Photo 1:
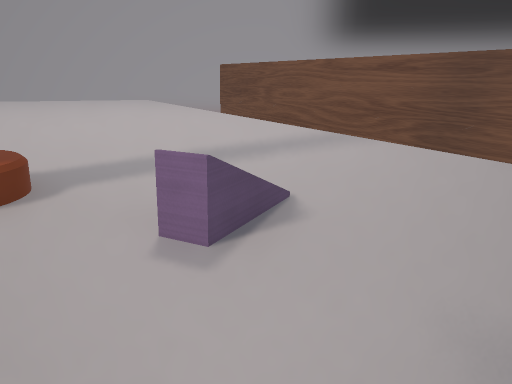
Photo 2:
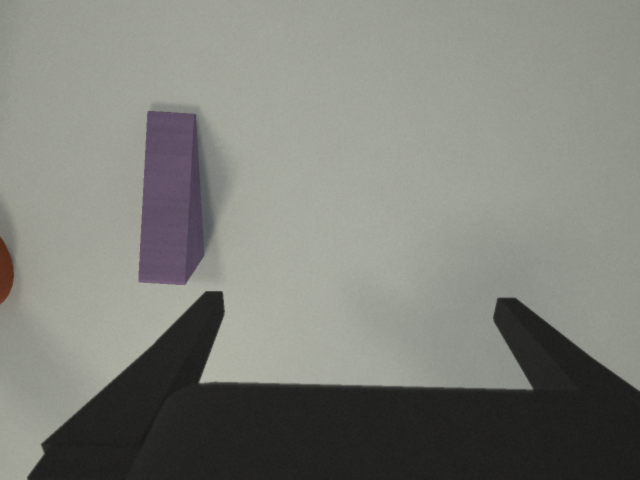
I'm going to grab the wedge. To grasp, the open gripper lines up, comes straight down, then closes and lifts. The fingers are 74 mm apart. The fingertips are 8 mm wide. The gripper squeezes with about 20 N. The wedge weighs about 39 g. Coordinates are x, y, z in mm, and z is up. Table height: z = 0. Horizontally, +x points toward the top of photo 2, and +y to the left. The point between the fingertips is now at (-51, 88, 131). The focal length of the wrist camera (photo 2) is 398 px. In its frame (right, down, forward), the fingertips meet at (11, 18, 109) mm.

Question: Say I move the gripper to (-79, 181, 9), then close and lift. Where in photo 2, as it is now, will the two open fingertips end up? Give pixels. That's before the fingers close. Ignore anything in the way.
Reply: (120, 229) and (246, 231)

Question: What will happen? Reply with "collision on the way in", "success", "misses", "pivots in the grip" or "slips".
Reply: success
